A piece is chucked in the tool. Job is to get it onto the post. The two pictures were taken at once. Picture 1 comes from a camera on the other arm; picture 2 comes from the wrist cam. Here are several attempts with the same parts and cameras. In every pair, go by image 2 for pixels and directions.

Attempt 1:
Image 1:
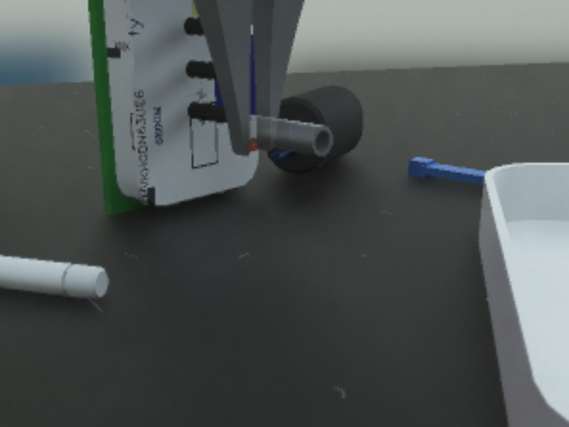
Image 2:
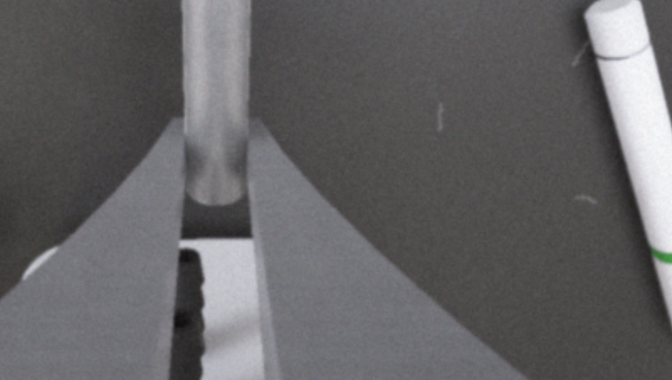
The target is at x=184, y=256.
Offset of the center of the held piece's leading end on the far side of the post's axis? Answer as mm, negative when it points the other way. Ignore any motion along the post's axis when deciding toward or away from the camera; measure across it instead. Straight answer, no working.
2.0
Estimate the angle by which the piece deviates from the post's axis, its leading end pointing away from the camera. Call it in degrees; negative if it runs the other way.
0

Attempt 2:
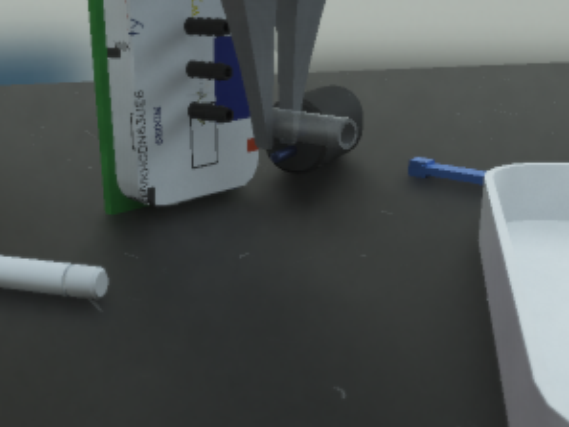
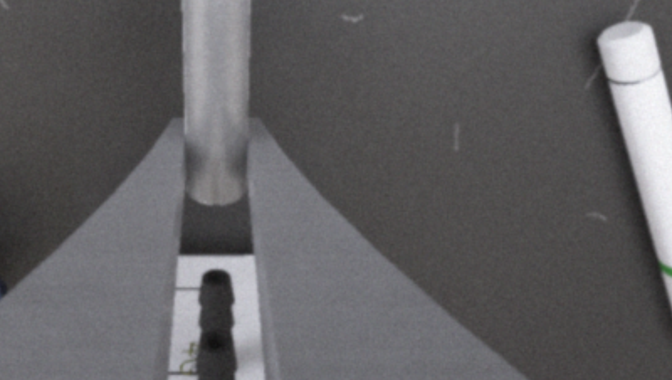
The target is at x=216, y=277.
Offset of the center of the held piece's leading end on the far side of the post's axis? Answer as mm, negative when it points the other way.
0.0
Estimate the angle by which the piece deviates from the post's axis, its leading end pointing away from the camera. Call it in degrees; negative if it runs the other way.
0
